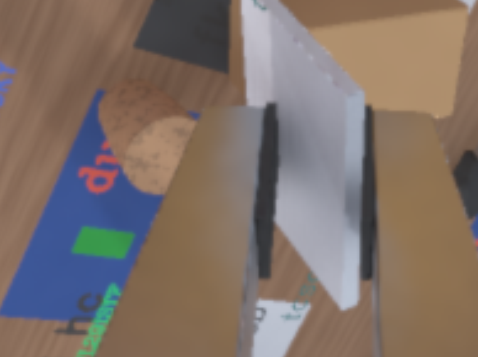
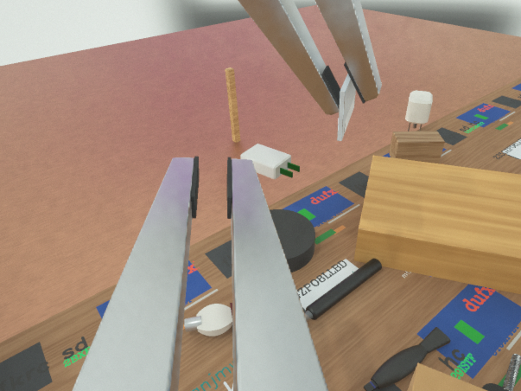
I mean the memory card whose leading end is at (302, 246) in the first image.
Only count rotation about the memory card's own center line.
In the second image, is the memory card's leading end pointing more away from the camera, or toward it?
Toward
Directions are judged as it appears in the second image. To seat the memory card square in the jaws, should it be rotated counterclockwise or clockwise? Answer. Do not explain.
Counterclockwise
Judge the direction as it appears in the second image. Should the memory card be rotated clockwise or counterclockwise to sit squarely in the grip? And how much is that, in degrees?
30 deg counterclockwise
